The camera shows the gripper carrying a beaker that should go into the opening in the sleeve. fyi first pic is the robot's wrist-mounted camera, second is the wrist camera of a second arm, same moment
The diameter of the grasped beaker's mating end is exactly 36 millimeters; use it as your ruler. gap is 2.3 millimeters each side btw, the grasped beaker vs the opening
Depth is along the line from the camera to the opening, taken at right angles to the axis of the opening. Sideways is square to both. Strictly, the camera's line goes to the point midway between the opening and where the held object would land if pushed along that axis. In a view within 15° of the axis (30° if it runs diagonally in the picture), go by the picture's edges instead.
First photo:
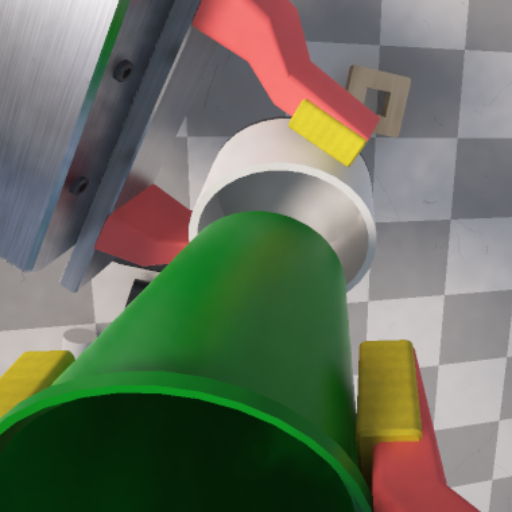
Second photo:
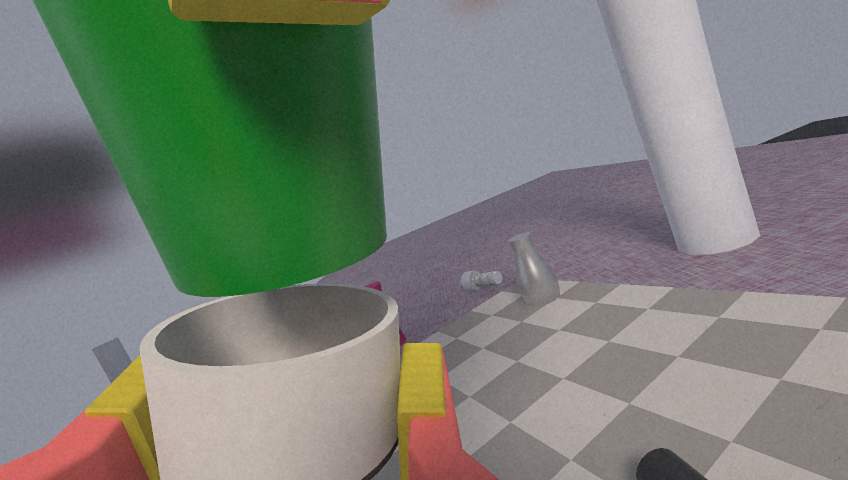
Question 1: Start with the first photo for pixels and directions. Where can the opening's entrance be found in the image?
[284, 243]
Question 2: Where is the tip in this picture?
[263, 284]
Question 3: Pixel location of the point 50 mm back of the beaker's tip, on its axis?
[185, 504]
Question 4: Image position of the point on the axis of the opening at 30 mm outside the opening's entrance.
[269, 342]
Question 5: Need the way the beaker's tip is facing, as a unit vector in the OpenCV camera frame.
[0.01, -0.39, 0.92]
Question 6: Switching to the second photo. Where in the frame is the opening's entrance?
[282, 314]
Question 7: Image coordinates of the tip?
[289, 252]
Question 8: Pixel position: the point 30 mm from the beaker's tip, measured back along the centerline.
[243, 75]
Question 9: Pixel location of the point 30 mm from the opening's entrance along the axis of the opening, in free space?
[267, 155]
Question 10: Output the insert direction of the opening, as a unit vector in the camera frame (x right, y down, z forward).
[0.03, 0.99, 0.16]
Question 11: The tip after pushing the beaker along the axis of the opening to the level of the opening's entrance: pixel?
[295, 318]
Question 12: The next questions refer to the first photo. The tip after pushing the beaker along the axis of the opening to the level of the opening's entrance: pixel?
[270, 248]
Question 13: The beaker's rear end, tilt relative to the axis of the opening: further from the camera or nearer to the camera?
nearer
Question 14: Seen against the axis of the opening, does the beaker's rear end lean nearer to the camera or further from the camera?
nearer
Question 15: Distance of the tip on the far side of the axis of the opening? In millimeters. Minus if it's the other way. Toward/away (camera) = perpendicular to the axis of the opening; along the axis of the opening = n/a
2
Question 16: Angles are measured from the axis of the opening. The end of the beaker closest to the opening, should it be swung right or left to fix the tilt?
It should be swung left.
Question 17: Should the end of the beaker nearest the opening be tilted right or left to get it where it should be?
left
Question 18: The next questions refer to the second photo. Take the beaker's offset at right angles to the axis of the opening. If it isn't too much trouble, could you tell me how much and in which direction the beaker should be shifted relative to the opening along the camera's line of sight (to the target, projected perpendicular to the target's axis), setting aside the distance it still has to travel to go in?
3 mm away from the camera
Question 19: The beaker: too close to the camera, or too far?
Too close
